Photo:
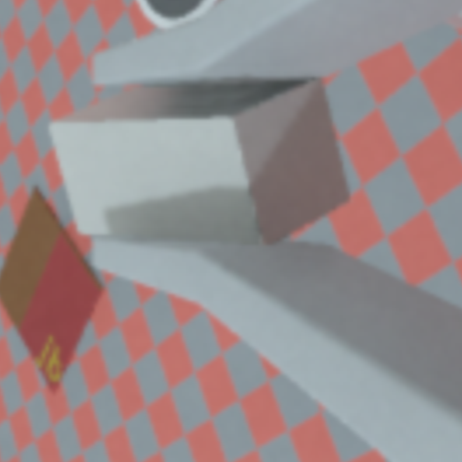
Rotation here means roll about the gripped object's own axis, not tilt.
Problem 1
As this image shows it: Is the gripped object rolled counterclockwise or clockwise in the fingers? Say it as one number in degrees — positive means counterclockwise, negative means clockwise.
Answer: 20
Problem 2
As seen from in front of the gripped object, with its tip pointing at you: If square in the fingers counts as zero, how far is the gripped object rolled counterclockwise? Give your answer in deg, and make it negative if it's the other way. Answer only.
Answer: -20
